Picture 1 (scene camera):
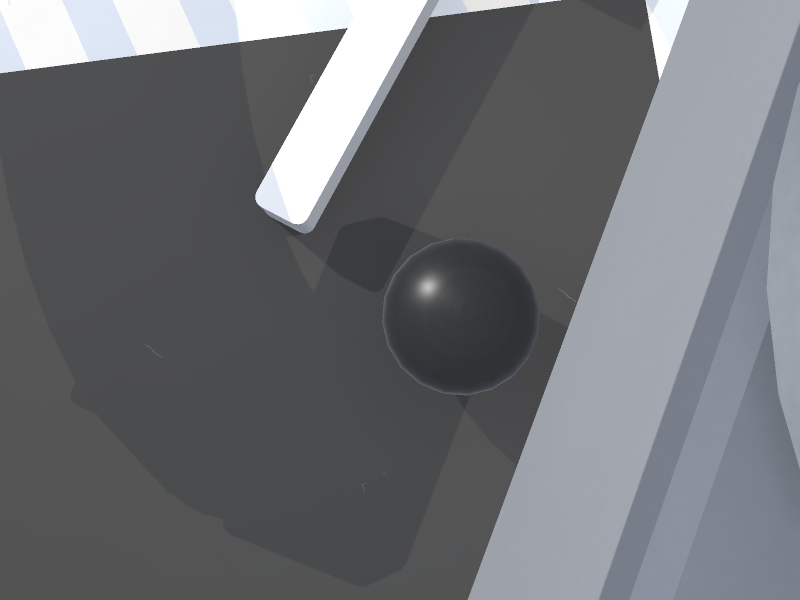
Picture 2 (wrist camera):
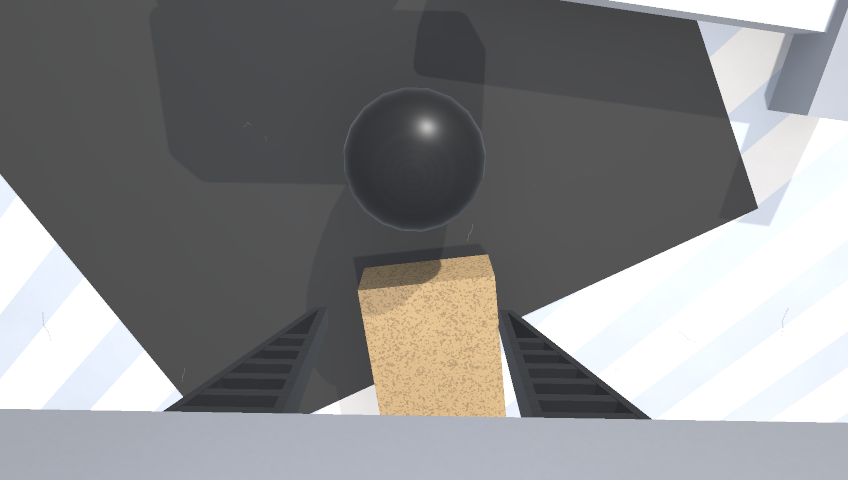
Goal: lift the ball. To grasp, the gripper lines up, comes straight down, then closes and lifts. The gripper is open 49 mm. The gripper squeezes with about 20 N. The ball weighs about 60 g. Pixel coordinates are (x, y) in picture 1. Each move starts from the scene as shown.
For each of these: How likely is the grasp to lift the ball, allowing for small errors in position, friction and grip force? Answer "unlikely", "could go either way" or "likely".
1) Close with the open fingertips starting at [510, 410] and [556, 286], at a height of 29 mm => unlikely
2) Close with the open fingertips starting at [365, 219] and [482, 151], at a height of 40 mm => unlikely
